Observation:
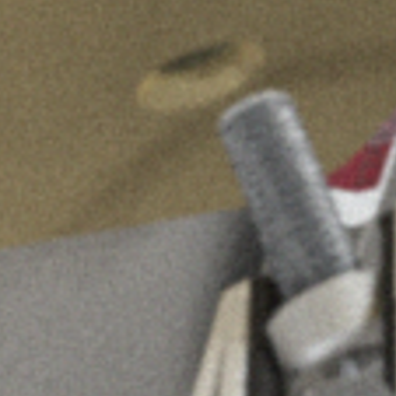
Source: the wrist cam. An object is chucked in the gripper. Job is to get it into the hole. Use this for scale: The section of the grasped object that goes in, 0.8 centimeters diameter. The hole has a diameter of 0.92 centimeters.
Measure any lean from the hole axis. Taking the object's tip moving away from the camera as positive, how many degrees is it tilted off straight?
5°
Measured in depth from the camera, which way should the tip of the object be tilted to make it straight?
Toward the camera
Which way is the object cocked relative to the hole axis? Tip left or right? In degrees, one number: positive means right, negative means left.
-1
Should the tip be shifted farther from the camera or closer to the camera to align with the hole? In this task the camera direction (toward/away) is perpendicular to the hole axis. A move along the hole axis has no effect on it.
Closer
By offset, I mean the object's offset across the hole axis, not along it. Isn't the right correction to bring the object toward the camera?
Yes
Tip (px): [254, 113]
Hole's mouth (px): [201, 76]
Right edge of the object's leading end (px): [291, 98]
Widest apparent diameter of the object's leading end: 79 px
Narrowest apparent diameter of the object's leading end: 35 px
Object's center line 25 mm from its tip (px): [349, 347]
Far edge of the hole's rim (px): [208, 94]
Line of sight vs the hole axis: 67°
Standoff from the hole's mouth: 3.6 mm
